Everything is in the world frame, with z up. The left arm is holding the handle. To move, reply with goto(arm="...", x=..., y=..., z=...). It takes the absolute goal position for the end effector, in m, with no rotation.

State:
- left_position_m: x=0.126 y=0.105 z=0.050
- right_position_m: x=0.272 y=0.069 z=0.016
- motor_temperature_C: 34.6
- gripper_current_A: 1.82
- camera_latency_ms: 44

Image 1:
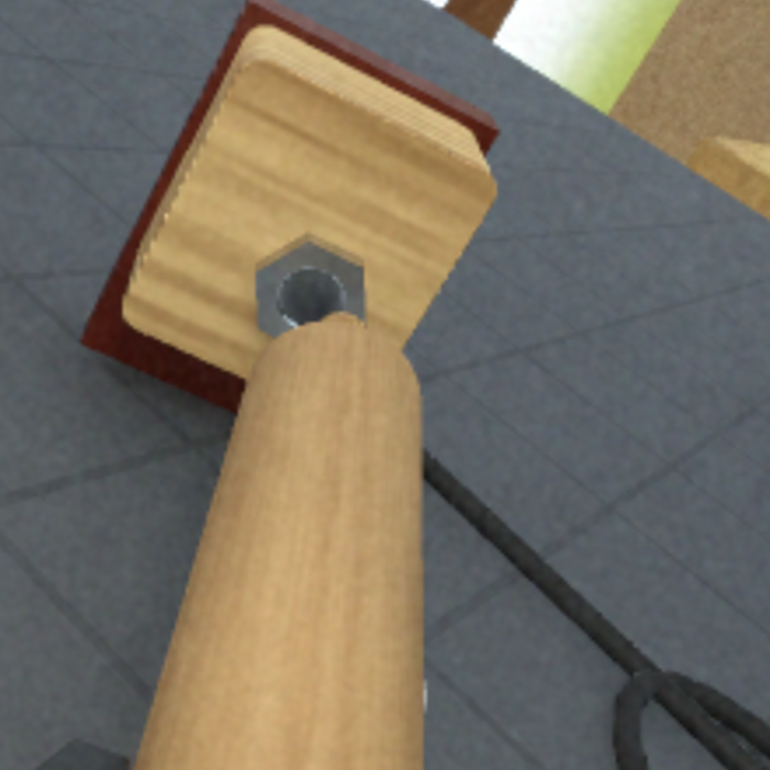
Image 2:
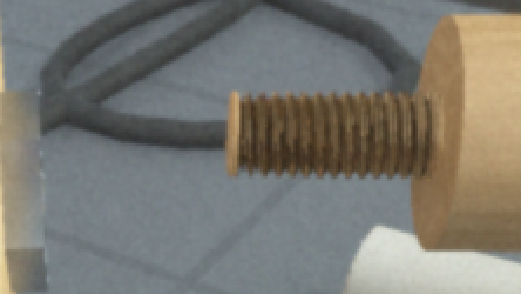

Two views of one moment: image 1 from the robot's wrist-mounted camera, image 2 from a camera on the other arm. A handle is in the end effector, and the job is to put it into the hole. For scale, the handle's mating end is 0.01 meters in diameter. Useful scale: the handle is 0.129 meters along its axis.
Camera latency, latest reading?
44 ms
